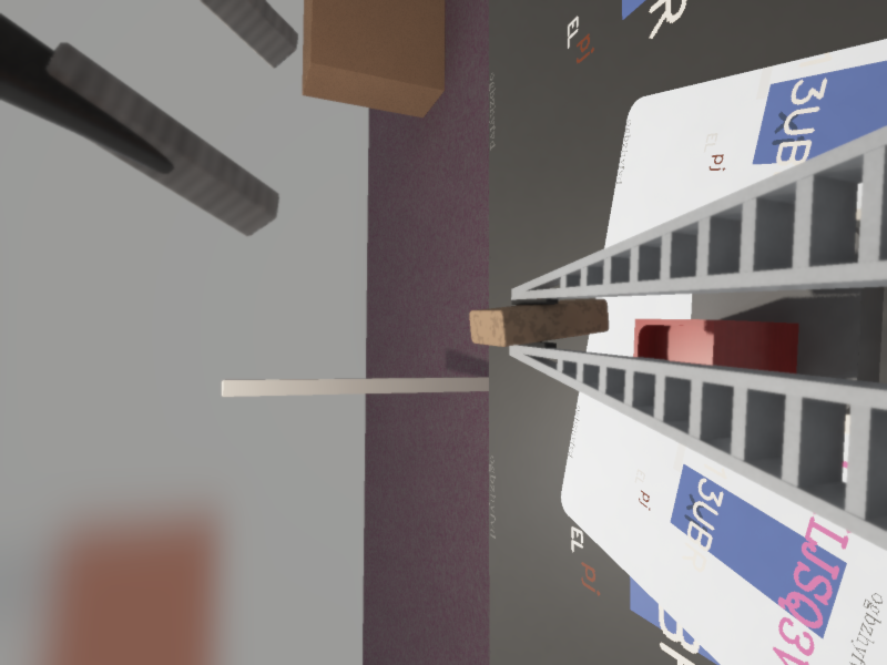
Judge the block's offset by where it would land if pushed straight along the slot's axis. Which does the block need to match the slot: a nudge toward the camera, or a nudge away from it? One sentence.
It needs a nudge toward the camera.
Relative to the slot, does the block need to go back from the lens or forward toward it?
Forward toward the lens, 13.6 mm.
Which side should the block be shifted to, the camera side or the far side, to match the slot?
The camera side, 13.6 mm.
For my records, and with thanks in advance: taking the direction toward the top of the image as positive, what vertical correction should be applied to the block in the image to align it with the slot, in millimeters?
-10.7 mm
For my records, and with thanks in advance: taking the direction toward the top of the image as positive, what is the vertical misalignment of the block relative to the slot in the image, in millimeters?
+10.7 mm
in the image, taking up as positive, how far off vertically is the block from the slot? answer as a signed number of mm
+10.7 mm
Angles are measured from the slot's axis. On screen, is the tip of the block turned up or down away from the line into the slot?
up
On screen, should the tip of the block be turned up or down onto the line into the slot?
down
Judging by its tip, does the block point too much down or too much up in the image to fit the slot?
up
